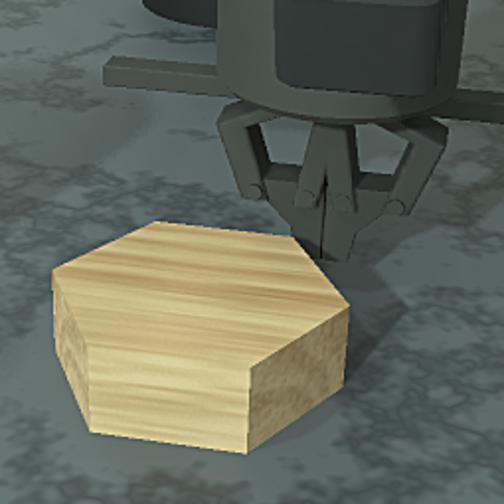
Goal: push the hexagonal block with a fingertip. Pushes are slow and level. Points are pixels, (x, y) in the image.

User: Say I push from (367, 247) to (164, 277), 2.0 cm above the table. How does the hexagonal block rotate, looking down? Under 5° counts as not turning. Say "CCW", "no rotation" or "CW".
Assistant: CCW
